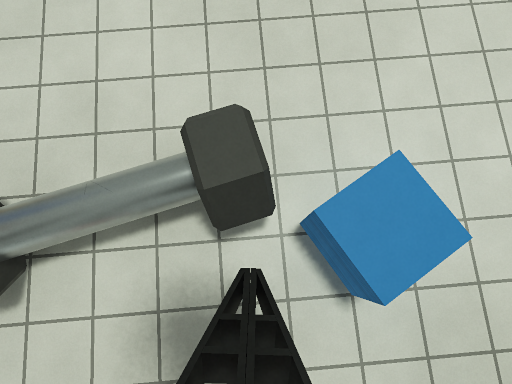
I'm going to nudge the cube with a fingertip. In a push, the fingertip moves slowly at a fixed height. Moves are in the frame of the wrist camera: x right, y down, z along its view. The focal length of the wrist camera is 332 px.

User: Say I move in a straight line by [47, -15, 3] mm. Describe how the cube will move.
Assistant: It slides along with almost no turn.
